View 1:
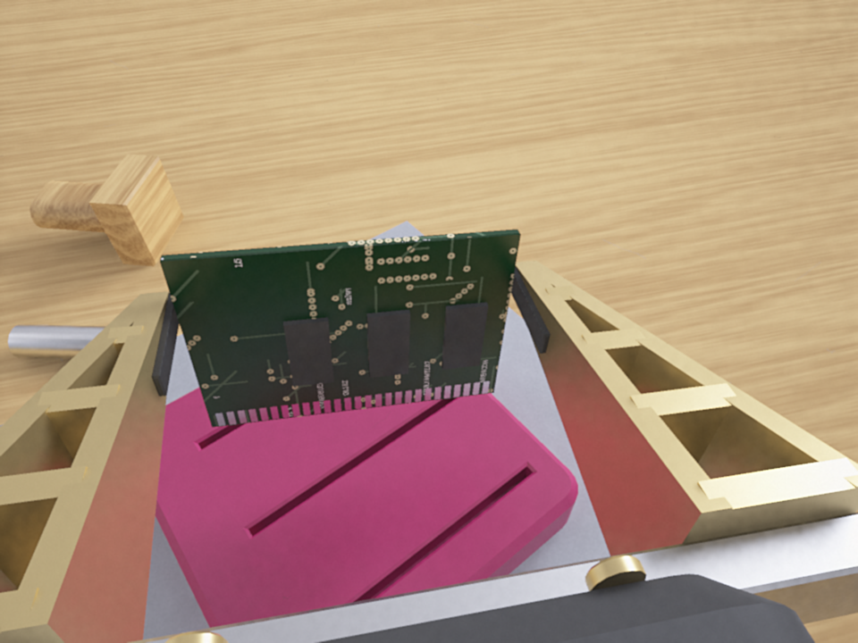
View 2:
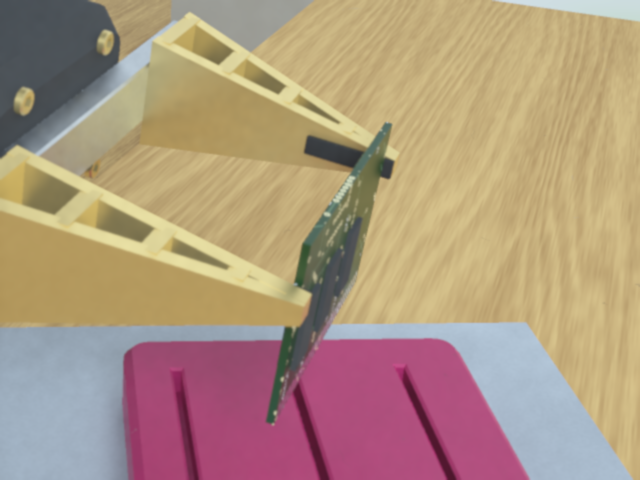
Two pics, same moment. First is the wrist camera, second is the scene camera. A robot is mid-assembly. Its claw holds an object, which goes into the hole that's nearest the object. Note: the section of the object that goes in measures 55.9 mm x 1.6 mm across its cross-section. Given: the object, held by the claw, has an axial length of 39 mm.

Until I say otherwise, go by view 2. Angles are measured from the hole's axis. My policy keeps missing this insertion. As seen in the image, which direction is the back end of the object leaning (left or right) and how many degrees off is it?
Right, 6 degrees
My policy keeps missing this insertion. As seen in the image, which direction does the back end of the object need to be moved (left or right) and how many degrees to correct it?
Left, 6 degrees
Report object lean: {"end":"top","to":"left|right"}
{"end":"top","to":"right"}
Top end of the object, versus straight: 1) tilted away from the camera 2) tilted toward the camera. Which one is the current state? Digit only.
2
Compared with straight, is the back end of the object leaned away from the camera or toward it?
Toward the camera
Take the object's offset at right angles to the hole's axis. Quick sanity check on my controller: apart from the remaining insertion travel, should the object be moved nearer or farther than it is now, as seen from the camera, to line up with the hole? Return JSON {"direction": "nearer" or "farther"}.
{"direction": "farther"}
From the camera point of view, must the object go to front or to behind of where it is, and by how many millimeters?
To behind, 1.2 mm
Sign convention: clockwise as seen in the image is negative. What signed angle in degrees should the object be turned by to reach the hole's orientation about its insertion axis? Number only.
27
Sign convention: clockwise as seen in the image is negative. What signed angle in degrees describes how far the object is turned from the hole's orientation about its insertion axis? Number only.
-27
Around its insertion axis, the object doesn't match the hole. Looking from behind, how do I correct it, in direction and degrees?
Counter-clockwise by 27°
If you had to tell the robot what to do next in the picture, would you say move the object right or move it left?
I'd say move it right.
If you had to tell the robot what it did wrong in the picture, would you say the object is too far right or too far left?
I'd say it's too far left.
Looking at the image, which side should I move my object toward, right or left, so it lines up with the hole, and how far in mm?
Right, 1.2 mm
